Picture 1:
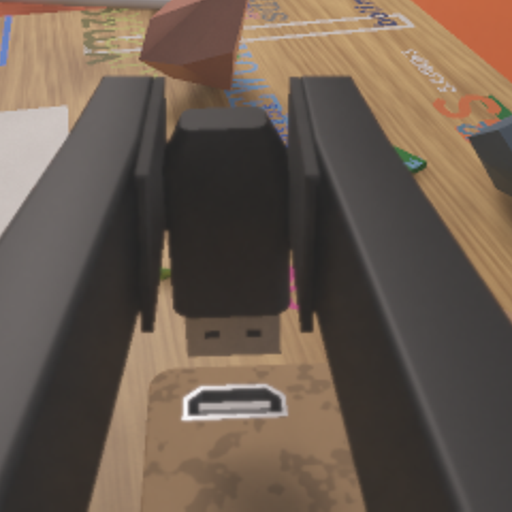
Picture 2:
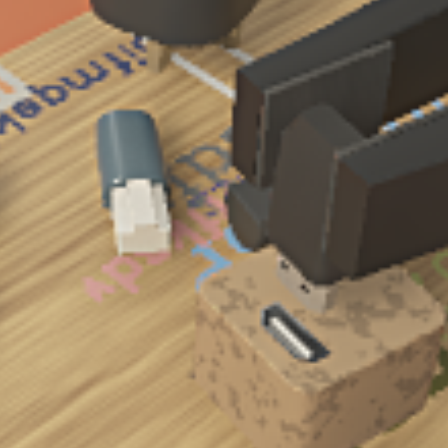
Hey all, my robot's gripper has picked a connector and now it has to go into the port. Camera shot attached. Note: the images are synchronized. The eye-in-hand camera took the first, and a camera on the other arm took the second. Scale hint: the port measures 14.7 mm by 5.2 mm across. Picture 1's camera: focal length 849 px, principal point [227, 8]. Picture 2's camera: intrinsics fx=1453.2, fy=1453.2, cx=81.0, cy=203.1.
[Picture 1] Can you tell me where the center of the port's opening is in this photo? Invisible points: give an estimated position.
[234, 401]
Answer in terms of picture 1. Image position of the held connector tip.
[234, 345]
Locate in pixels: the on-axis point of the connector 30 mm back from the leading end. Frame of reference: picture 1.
[225, 175]
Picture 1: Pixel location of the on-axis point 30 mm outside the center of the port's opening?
[232, 240]
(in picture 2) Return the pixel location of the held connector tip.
[300, 288]
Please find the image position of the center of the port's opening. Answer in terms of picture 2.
[290, 333]
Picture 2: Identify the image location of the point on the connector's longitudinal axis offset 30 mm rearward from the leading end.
[324, 167]
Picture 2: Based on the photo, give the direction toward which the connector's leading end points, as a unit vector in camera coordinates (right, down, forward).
[-0.03, 0.73, 0.68]
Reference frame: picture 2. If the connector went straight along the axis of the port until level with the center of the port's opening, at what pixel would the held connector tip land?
[294, 331]
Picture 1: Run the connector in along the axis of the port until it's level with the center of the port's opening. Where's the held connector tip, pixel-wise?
[234, 406]
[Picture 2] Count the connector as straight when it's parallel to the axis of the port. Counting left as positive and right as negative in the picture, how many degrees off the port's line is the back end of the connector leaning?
-2°
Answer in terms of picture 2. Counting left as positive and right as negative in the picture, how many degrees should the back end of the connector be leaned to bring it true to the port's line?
2°
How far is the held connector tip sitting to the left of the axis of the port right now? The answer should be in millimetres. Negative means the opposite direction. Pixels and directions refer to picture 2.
-0.6
